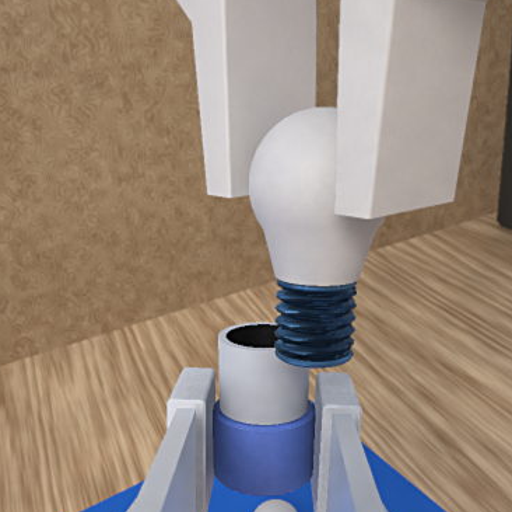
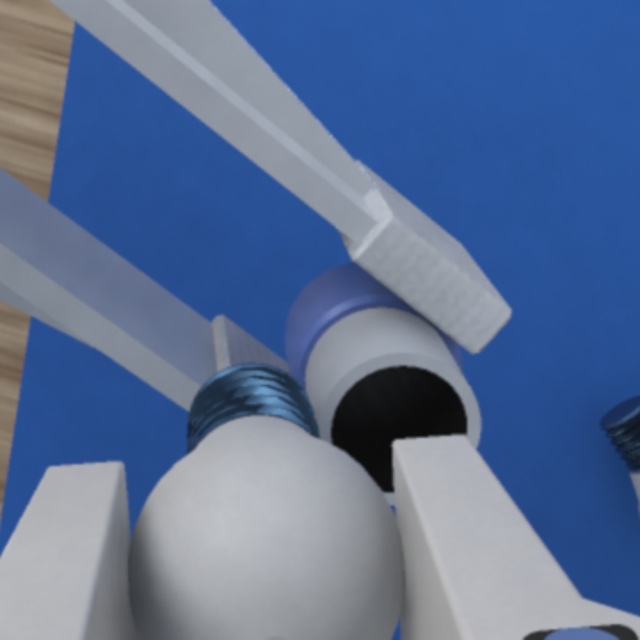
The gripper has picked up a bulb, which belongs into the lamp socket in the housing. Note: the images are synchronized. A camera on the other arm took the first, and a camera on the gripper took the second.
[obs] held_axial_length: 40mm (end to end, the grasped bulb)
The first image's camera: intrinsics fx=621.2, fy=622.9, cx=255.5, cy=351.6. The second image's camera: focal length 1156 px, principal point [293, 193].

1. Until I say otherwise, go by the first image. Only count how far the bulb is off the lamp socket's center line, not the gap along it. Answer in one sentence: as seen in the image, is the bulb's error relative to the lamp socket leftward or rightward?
Its error is rightward.

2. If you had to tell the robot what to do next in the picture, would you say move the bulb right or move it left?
I'd say move it left.

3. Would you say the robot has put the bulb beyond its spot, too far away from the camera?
No
